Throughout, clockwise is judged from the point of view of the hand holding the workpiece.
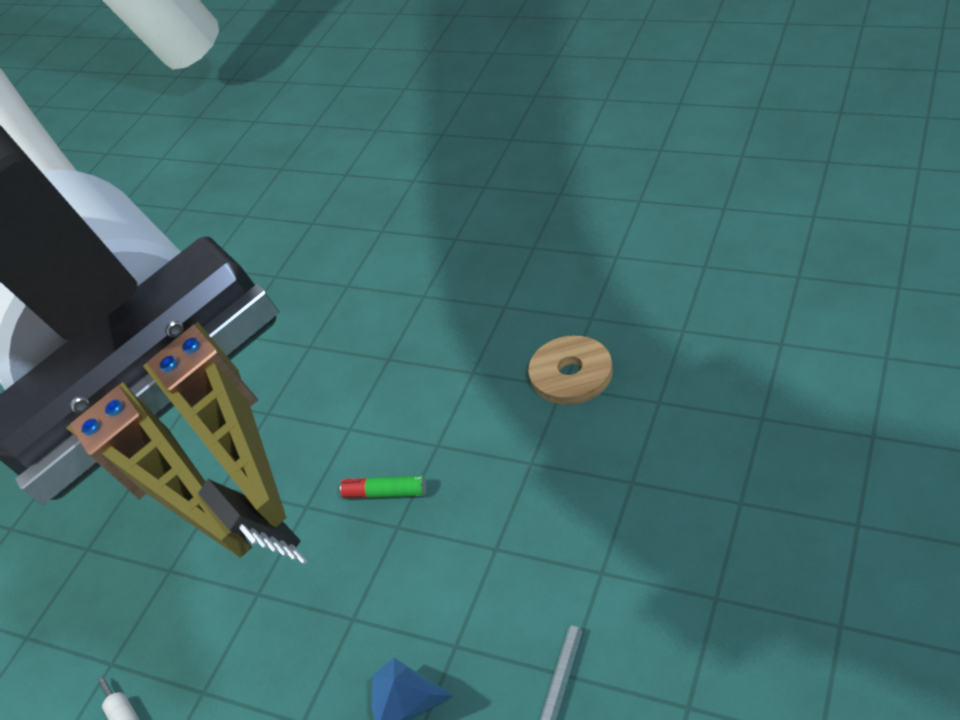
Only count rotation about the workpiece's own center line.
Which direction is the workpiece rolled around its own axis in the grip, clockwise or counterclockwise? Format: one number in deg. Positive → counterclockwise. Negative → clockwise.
-17
